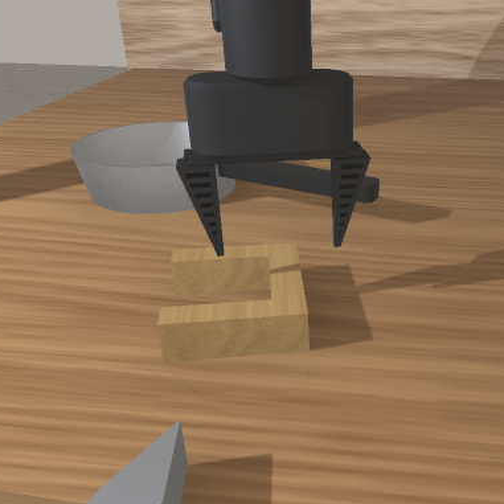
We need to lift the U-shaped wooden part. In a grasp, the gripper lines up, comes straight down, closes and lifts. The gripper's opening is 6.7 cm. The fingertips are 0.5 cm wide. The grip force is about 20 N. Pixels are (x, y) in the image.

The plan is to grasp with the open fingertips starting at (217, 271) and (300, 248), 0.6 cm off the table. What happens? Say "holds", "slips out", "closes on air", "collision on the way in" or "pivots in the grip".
collision on the way in
